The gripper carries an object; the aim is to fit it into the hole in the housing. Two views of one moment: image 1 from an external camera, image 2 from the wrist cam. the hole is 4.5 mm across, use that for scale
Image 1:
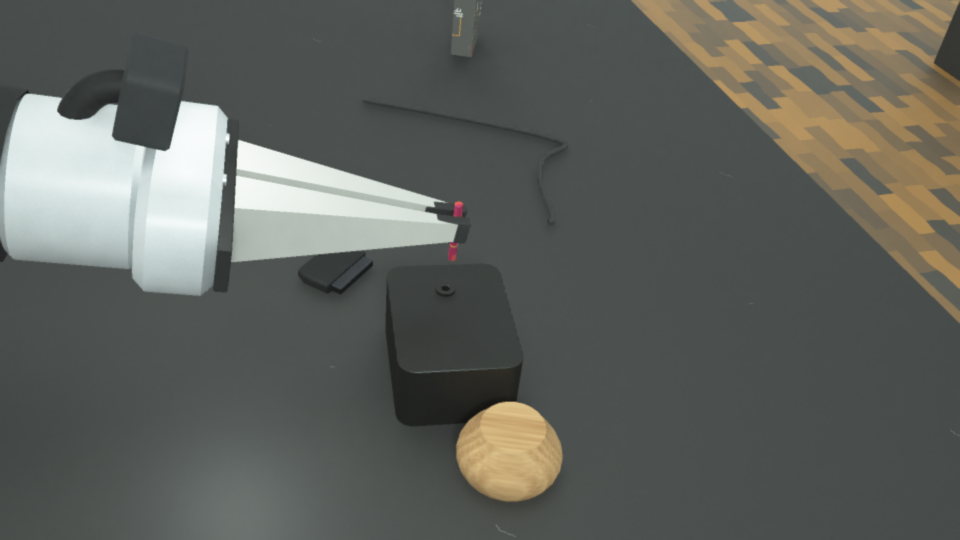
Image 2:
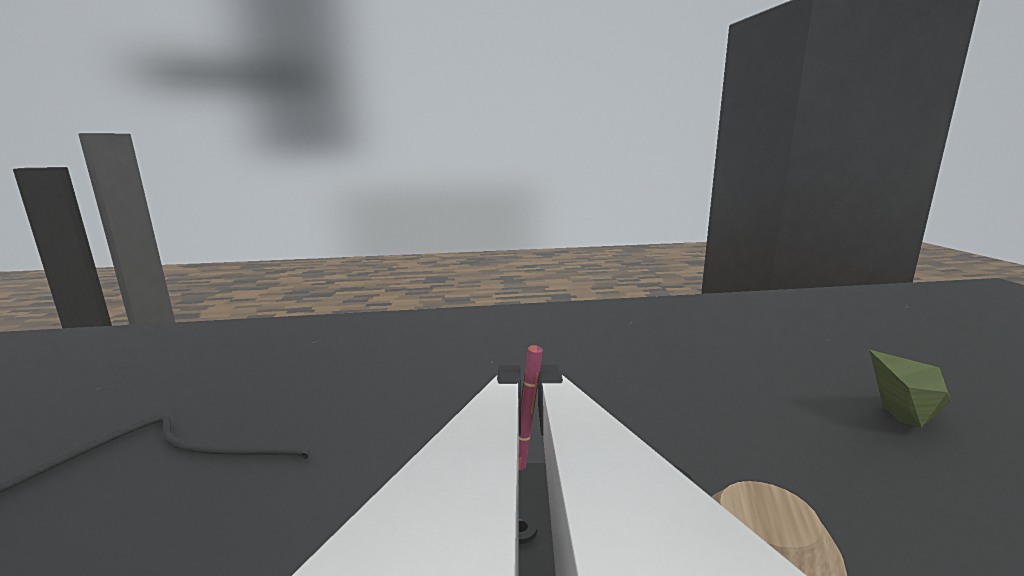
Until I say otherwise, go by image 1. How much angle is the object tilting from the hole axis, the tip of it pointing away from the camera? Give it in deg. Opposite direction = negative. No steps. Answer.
+7
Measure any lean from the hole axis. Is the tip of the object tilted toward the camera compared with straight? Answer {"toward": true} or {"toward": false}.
{"toward": false}
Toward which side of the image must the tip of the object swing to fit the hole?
Right
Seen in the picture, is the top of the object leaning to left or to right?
right
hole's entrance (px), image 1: (445, 287)
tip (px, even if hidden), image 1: (451, 258)
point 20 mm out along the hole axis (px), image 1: (447, 257)
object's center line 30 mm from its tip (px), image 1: (457, 215)
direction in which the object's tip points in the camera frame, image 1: [-0.12, 0.69, 0.71]
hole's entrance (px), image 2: (519, 525)
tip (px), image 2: (518, 466)
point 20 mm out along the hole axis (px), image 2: (519, 468)
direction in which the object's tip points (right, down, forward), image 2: [-0.12, 0.95, 0.29]
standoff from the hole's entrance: 19.2 mm
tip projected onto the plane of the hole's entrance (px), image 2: (519, 520)
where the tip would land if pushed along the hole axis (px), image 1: (449, 287)
